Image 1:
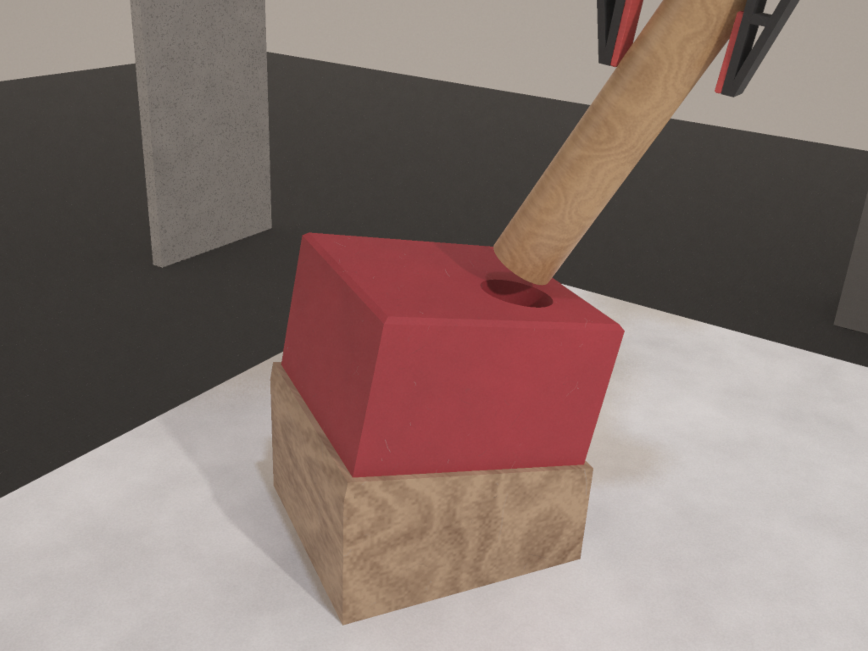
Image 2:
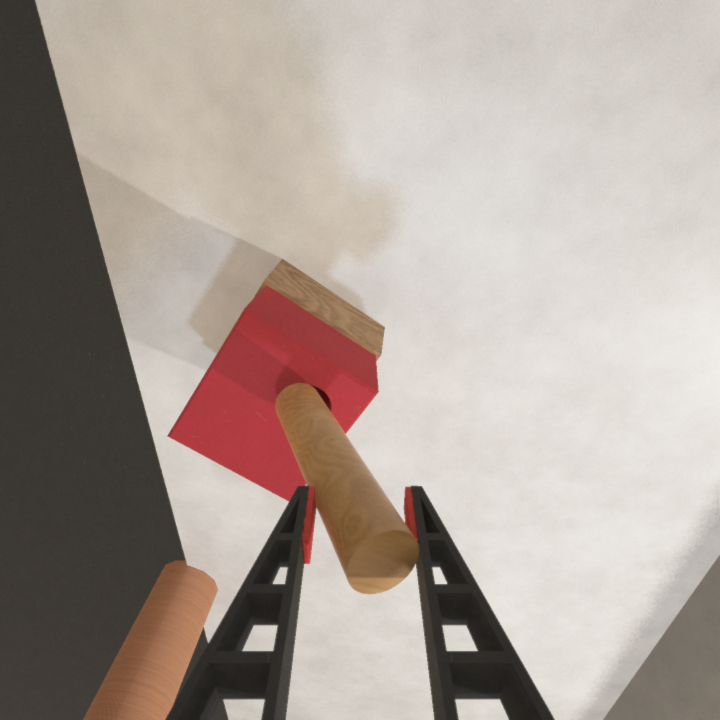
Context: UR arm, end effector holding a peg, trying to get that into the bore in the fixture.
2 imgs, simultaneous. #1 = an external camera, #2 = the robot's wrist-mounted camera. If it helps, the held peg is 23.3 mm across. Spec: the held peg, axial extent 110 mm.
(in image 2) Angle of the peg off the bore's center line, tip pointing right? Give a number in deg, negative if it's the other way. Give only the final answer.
-20
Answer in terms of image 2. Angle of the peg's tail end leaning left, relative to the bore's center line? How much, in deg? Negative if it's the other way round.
-20
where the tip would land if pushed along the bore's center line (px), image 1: (515, 286)
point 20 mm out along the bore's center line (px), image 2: (302, 425)
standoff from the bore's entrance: 8.9 mm
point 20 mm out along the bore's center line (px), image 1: (530, 238)
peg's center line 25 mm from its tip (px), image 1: (561, 207)
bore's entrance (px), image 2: (307, 406)
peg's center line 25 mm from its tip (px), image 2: (310, 427)
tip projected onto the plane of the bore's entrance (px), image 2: (300, 396)
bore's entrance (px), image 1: (516, 293)
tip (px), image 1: (521, 263)
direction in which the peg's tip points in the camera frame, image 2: [-0.36, -0.34, 0.87]
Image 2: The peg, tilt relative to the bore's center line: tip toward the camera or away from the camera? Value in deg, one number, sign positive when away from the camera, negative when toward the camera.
7
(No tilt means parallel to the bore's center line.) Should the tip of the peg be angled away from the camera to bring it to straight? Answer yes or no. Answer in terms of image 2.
no
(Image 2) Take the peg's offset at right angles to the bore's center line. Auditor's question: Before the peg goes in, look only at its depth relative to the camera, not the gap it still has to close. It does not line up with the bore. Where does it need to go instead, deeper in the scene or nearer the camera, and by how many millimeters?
Deeper in the scene, 5.1 mm
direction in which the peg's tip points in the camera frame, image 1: [-0.50, 0.73, 0.46]
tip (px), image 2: (297, 404)
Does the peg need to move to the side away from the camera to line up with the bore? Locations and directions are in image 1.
No
